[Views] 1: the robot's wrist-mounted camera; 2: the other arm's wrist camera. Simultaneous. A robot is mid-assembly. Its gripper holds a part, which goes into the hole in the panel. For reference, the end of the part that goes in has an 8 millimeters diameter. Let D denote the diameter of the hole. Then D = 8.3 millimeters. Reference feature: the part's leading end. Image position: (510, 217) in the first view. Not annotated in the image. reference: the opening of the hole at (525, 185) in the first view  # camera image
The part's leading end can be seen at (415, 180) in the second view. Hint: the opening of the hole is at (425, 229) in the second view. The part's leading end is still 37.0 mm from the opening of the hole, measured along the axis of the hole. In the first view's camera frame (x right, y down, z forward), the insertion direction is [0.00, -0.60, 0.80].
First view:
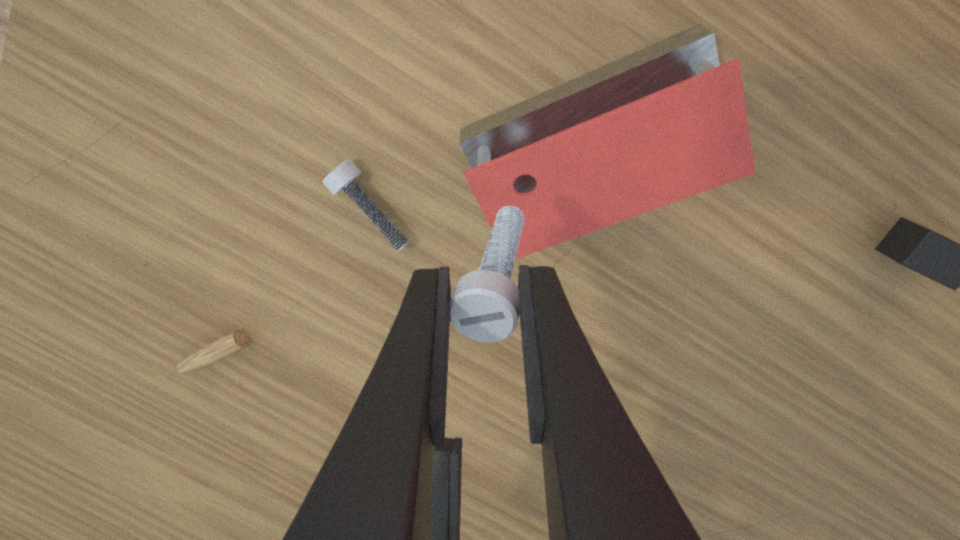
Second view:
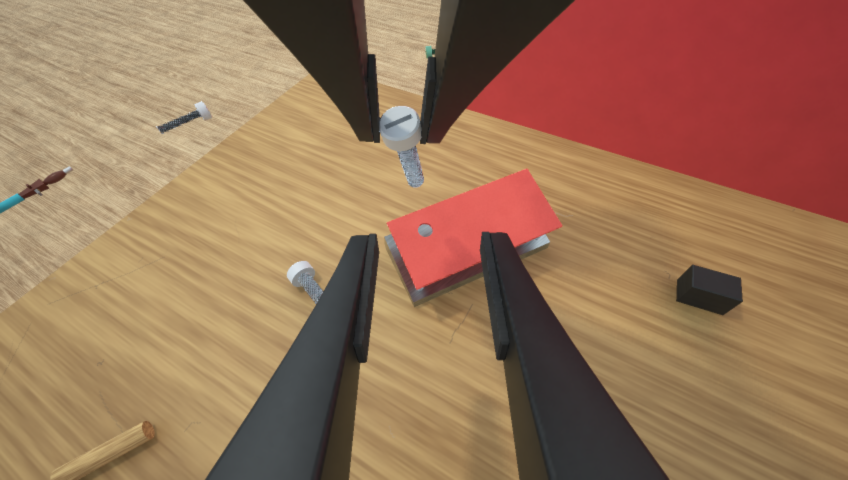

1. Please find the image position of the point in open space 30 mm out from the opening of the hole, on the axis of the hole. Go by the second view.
(430, 206)
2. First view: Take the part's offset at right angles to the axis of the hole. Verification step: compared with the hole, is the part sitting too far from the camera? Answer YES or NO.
NO
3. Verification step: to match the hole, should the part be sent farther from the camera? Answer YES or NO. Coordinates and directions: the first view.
YES
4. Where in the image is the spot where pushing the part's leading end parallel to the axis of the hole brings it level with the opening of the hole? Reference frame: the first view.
(505, 159)
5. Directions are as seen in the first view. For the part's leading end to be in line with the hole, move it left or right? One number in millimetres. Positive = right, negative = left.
5.5
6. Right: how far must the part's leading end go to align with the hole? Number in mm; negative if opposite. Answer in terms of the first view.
5.5
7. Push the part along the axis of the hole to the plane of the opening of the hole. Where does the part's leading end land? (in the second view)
(412, 213)
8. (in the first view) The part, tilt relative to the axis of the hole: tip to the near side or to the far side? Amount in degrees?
far side, 2°
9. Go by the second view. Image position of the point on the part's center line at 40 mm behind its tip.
(399, 125)
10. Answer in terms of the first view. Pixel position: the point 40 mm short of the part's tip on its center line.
(483, 311)
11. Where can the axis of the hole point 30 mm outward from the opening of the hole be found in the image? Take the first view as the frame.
(532, 232)
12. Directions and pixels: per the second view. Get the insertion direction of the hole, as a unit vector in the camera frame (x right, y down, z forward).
[-0.08, 0.36, 0.93]
